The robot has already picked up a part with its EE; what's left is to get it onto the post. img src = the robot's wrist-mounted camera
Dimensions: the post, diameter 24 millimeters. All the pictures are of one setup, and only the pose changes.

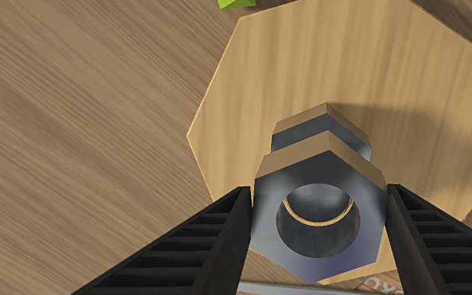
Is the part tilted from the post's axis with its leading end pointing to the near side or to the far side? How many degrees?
0°

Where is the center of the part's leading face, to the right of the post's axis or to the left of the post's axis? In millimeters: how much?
0.0 mm

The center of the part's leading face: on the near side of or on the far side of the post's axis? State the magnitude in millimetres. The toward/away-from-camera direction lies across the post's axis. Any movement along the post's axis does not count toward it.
0.0 mm
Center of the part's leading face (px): (318, 194)
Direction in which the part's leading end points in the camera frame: [0.00, -0.43, 0.90]

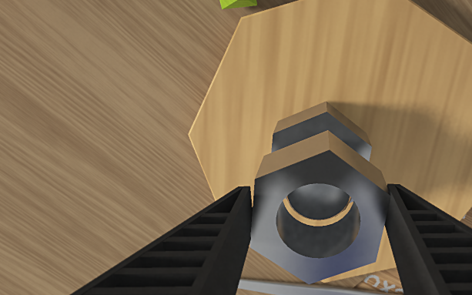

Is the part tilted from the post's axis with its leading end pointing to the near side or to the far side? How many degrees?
0°

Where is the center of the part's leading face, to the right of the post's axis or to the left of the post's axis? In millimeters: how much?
Left, 0.1 mm

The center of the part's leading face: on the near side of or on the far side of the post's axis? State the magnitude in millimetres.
Far side, 0.1 mm
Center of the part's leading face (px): (318, 194)
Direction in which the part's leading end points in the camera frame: [0.00, -0.43, 0.90]

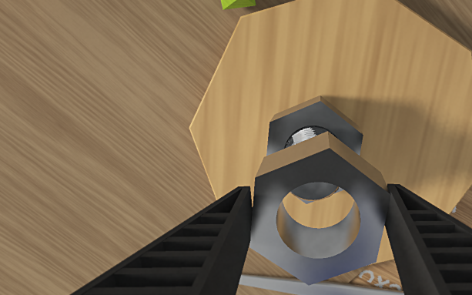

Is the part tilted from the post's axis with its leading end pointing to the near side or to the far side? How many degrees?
Near side, 2°

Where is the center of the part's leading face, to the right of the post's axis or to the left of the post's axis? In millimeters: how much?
Right, 2.3 mm

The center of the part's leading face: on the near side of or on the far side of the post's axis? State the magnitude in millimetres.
Far side, 4.8 mm
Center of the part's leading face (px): (318, 195)
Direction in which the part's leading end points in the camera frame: [0.00, -0.39, 0.92]

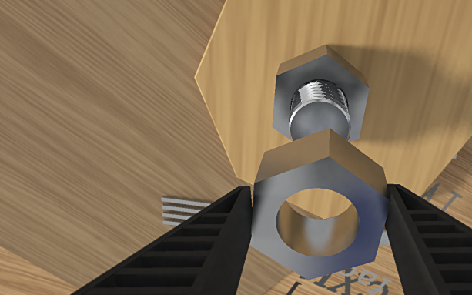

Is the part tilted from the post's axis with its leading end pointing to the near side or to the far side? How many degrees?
0°

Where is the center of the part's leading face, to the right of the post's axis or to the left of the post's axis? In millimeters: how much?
Left, 0.2 mm

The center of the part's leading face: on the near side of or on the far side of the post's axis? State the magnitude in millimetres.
Far side, 11.2 mm
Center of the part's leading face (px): (319, 189)
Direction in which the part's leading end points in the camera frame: [0.03, -0.54, 0.84]

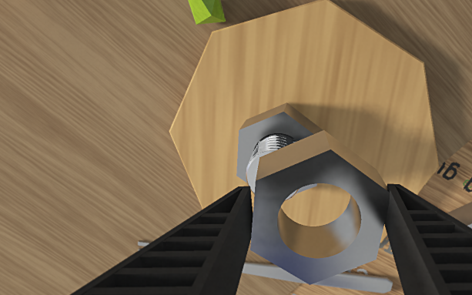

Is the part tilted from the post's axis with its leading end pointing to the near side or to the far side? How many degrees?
Far side, 1°

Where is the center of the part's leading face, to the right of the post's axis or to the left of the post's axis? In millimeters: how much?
Right, 15.9 mm

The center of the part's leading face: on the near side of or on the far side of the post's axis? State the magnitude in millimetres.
Near side, 8.7 mm
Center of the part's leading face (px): (314, 194)
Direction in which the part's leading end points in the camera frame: [-0.08, -0.42, 0.90]

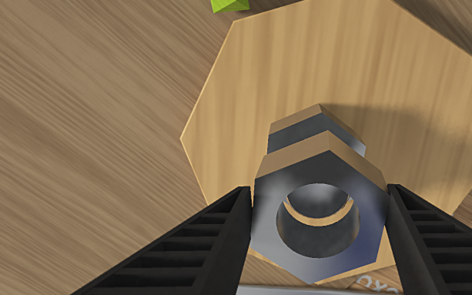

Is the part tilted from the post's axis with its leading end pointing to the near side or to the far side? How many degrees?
Near side, 1°

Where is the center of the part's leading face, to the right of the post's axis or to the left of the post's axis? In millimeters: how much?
Left, 0.1 mm

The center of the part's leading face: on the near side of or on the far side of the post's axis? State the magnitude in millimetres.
Near side, 0.1 mm
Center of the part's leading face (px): (318, 194)
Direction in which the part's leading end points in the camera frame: [0.00, -0.43, 0.90]
